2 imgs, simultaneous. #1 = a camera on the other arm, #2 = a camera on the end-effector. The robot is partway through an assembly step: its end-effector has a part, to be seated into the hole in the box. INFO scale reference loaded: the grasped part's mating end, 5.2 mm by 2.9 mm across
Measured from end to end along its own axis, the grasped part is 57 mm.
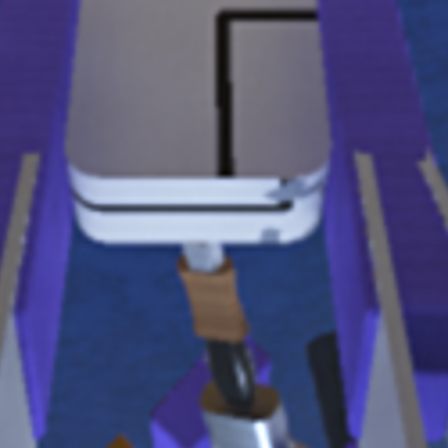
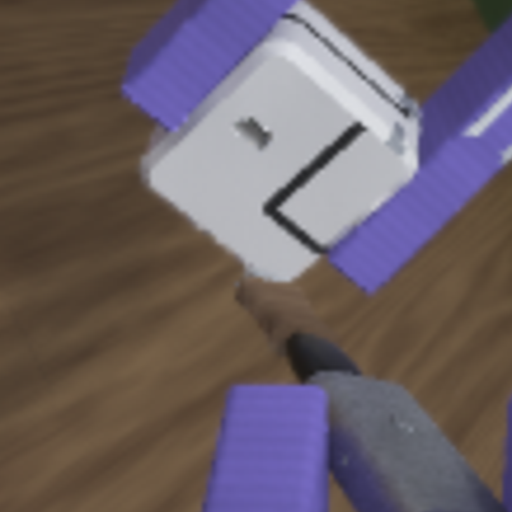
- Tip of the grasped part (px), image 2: (258, 280)

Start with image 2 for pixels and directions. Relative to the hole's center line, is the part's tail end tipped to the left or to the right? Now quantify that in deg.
22 degrees right

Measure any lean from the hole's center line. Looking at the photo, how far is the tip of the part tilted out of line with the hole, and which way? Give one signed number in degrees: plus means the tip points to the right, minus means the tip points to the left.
-22°
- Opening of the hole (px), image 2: (253, 133)
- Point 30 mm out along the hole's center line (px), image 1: (154, 251)

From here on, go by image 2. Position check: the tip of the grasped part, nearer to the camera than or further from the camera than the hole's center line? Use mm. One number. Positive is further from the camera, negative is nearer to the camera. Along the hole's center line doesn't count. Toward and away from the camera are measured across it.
+4.0

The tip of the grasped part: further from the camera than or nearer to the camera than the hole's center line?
Further
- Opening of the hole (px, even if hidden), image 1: (146, 143)

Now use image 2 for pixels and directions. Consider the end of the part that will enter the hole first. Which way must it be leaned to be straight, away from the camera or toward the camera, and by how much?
Toward the camera, 15°

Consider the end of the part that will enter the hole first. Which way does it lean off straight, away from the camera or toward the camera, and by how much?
Away from the camera, 15°
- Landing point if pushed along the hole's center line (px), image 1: (197, 135)
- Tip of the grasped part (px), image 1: (197, 237)

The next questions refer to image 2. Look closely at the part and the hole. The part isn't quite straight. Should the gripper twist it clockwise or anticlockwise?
clockwise
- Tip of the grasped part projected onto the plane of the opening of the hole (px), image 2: (282, 166)
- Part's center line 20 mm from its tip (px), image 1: (224, 342)
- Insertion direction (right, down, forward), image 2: [0.00, -0.53, 0.85]
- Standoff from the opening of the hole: 27.7 mm
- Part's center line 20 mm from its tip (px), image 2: (313, 354)

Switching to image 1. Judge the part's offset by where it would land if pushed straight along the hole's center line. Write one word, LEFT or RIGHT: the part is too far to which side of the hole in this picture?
RIGHT
